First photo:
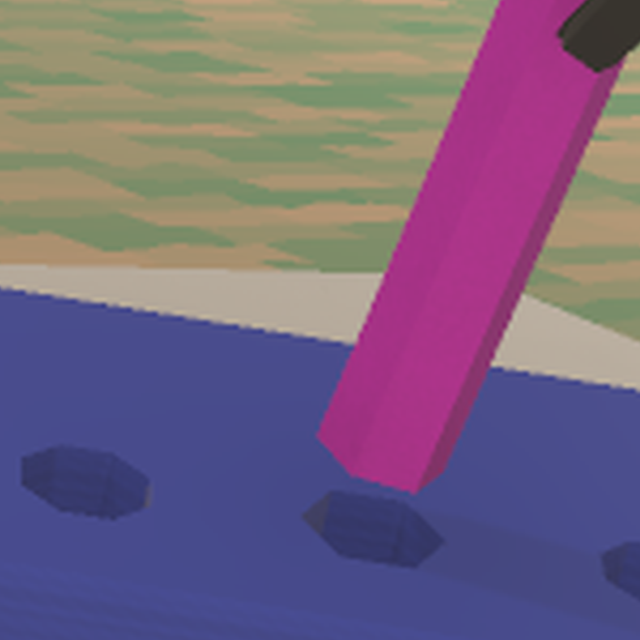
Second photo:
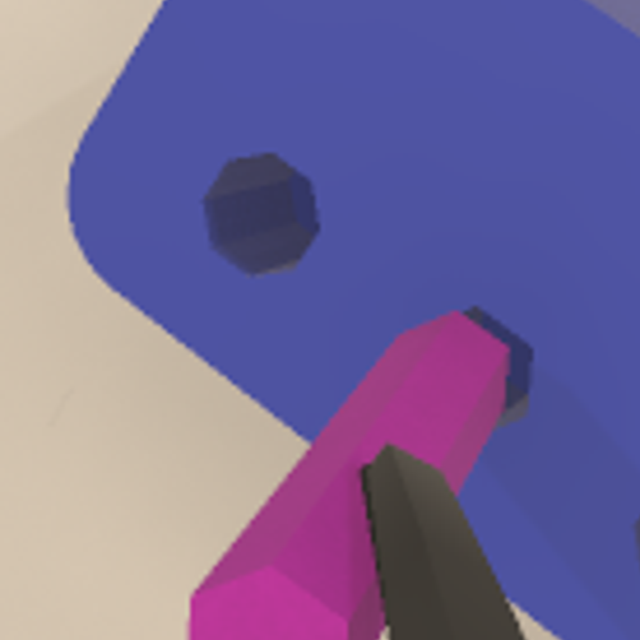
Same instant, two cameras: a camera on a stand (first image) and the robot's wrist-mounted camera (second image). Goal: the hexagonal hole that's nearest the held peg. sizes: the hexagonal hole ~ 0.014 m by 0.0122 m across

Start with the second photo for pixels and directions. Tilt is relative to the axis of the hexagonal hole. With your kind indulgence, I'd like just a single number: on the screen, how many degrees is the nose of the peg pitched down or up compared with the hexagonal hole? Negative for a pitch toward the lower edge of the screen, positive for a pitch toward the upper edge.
+5°
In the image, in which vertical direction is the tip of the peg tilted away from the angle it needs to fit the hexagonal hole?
Up
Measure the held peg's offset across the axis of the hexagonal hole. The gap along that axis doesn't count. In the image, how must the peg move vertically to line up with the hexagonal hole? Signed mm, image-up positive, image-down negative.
-1.6 mm
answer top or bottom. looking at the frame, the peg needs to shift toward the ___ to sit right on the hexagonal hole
bottom
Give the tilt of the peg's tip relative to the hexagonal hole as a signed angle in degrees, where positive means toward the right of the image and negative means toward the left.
-6°
